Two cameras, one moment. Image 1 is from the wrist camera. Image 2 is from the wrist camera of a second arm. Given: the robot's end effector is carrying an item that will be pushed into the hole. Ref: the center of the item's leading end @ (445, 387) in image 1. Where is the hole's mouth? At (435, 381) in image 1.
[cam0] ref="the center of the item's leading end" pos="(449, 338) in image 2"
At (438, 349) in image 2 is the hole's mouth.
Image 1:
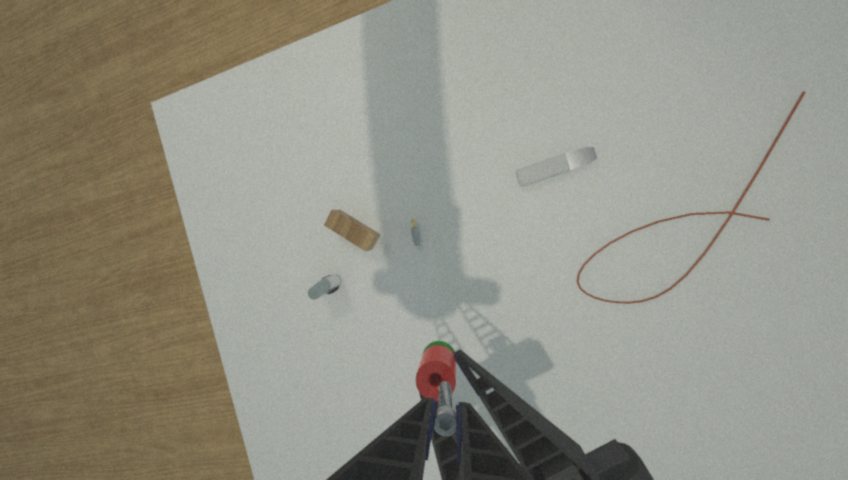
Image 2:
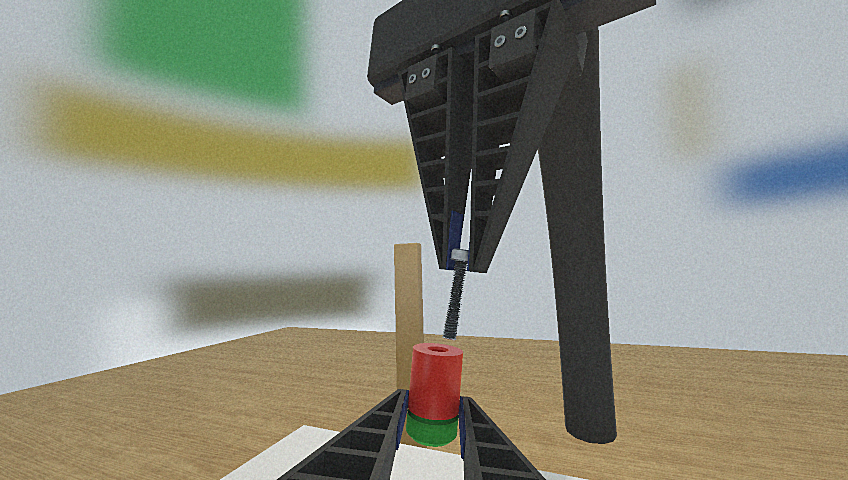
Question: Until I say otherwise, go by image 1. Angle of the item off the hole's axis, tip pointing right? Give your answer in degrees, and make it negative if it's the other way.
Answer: -2
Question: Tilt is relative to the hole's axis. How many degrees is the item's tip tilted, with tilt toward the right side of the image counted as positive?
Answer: -2°
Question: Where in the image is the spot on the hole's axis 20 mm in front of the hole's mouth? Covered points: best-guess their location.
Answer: (432, 401)
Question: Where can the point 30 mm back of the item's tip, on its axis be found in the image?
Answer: (445, 416)
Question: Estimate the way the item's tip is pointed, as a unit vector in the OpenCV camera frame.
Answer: [0.06, 0.08, 0.99]
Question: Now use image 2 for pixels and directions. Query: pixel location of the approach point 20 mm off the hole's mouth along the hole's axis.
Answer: (442, 299)
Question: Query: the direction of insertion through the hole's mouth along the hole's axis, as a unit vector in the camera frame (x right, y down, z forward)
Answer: [-0.09, 0.99, -0.10]
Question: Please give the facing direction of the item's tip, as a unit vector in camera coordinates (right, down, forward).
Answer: [-0.17, 0.97, -0.14]
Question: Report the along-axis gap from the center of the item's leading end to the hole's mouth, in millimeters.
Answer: 5 mm
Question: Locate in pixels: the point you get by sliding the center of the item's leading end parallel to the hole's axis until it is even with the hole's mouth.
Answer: (448, 351)
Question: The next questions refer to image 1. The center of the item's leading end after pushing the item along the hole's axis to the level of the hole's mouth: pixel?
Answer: (445, 382)
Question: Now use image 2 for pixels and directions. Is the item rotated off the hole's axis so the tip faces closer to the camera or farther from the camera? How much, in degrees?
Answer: closer, 3°
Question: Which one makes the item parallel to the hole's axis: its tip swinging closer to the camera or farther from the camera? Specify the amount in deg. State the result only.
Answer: farther, 3°
